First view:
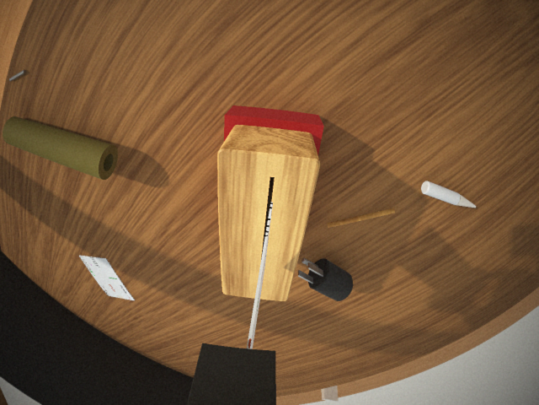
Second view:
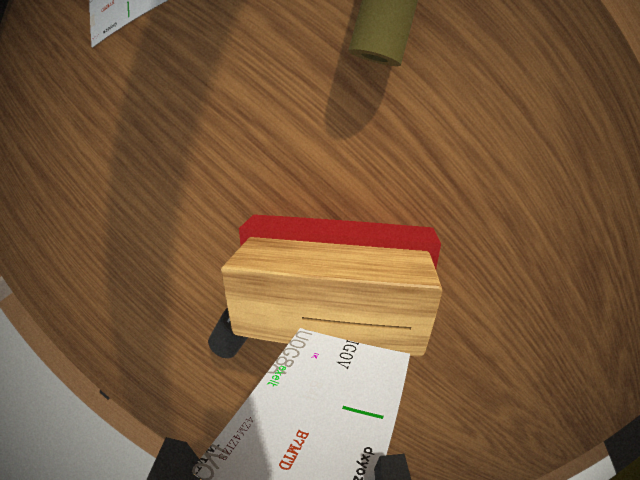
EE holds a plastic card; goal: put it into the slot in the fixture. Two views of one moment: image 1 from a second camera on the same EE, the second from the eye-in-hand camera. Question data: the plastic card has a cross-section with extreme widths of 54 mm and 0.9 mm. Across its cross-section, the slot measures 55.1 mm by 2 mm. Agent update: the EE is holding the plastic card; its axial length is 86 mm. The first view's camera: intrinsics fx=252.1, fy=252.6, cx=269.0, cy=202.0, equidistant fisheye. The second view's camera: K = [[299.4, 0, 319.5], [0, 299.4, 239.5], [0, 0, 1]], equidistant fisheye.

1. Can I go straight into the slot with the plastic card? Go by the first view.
Not yet. Tilt the plastic card's back end 3° right and 12° to the near side, pivoting on its tip. Shift the plastic card 1.1 mm left and 0.6 mm to the near side. Then guide it straight in.
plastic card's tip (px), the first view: (267, 241)
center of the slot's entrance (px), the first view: (266, 224)
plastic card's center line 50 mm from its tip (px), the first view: (250, 345)
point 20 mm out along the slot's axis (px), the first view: (263, 252)
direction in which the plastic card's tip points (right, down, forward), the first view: [0.12, -0.71, 0.69]
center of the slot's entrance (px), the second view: (356, 324)
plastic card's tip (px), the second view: (353, 342)
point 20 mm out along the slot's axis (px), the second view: (353, 352)
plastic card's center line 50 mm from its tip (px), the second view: (312, 426)
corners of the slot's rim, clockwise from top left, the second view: (302, 317), (410, 327), (409, 329), (302, 320)
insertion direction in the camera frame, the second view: [0.16, -0.40, 0.90]
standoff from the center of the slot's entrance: 11.8 mm
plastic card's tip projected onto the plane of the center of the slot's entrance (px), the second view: (355, 325)
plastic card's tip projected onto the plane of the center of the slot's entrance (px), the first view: (268, 225)
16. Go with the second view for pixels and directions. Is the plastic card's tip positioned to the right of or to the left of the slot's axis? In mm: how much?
left, 0.6 mm
